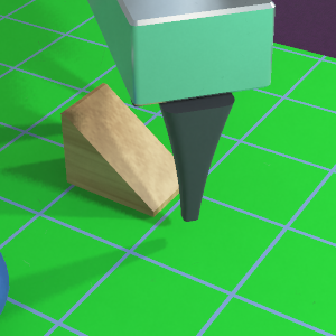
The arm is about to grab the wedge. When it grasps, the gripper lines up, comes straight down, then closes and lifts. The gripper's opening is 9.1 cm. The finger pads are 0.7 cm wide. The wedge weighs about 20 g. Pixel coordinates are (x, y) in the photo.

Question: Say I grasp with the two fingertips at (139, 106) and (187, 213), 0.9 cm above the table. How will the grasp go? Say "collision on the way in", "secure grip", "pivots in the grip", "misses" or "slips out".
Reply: slips out
